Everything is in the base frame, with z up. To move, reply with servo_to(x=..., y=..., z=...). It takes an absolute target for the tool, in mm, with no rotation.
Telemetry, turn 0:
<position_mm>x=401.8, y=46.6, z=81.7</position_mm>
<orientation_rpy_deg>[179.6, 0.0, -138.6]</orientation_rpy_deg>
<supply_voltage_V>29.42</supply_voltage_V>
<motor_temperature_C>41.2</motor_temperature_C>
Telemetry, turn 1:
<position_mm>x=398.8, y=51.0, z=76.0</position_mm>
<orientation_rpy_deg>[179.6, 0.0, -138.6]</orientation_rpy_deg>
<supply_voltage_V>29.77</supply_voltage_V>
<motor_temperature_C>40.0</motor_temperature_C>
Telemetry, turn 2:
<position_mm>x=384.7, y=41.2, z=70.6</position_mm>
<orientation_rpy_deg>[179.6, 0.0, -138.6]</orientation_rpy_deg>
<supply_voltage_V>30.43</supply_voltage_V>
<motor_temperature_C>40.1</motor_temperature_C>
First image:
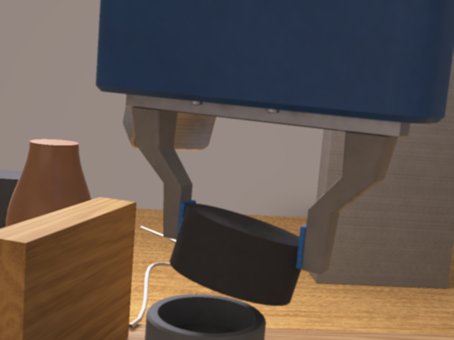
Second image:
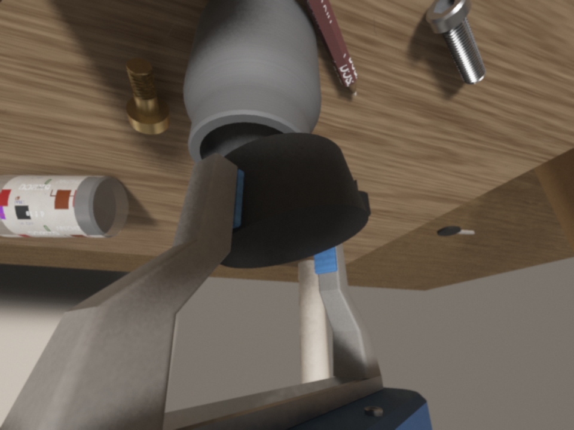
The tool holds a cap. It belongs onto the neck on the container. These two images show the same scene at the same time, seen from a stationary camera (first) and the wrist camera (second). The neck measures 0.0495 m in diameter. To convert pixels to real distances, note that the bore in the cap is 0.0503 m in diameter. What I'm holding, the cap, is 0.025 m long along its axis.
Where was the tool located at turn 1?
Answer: x=398.8, y=51.0, z=76.0

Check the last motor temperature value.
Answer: 40.1 C

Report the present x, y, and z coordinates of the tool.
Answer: x=384.7, y=41.2, z=70.6

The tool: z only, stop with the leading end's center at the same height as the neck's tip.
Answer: servo_to(x=384.7, y=41.2, z=57.7)
